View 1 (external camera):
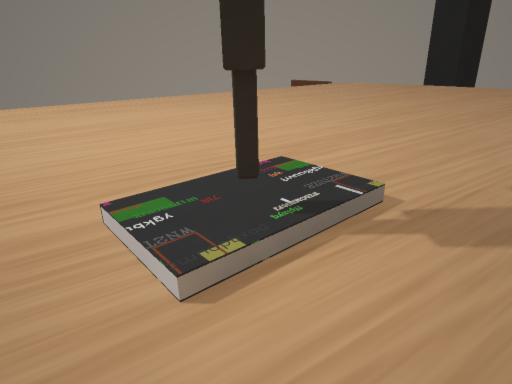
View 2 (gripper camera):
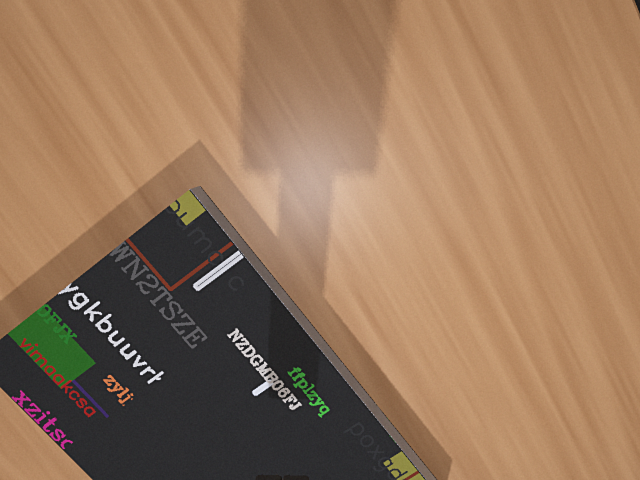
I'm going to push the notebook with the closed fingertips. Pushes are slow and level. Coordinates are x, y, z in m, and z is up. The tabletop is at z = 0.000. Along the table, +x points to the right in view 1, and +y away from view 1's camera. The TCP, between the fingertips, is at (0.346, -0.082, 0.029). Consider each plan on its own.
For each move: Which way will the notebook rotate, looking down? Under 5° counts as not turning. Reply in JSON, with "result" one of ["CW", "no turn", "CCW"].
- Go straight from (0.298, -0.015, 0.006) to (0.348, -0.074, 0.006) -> {"result": "CCW"}
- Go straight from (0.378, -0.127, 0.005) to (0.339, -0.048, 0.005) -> {"result": "no turn"}
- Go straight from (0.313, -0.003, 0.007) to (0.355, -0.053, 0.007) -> {"result": "CW"}
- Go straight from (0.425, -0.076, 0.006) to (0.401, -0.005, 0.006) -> {"result": "CCW"}
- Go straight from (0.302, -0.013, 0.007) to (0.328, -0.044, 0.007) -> {"result": "no turn"}
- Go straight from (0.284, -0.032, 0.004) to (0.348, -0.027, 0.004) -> {"result": "CW"}
